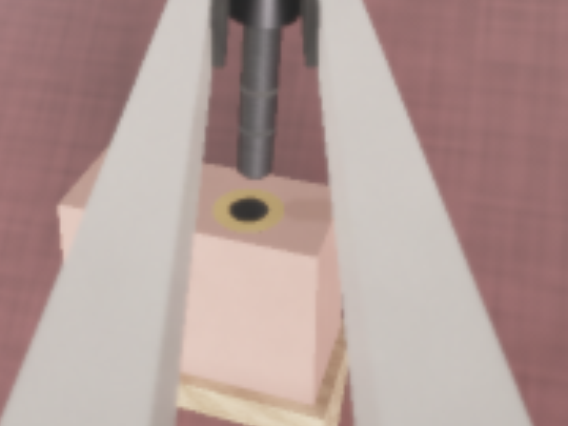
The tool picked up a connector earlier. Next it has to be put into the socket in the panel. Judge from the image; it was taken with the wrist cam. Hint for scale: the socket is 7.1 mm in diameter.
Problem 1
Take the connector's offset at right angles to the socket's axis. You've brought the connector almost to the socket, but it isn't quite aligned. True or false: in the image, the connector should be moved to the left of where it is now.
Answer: True

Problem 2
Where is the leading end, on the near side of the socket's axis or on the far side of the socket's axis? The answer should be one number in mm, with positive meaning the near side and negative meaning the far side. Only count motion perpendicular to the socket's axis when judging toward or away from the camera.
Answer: -0.6

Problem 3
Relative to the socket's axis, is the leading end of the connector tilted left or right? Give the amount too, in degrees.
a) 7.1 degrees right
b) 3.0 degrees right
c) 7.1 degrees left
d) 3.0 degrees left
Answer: d

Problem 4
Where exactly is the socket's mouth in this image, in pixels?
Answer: [248, 209]

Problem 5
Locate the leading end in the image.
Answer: [254, 172]

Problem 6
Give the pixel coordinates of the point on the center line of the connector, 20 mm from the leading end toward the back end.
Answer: [260, 68]

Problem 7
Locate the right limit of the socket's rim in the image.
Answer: [269, 209]

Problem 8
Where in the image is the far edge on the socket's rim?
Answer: [248, 197]

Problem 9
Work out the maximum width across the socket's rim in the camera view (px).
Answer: 41

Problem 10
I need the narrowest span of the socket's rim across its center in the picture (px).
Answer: 25

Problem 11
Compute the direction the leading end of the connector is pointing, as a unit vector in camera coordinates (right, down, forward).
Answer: [-0.05, 0.93, 0.37]

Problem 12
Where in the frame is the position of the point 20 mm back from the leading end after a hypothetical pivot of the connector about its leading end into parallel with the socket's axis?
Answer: [253, 68]

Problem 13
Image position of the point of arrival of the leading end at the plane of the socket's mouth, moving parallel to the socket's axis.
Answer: [254, 207]

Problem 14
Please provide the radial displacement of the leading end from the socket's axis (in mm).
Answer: 1.2
